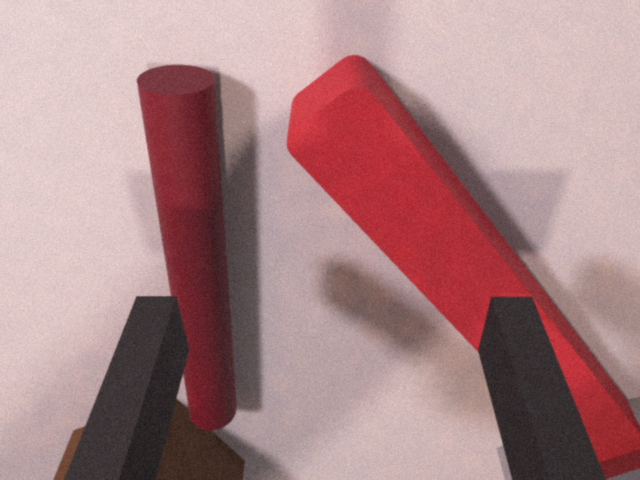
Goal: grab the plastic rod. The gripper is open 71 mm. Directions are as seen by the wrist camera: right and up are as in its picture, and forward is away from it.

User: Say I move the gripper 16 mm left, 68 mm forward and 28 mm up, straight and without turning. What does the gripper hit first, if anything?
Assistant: The hammer
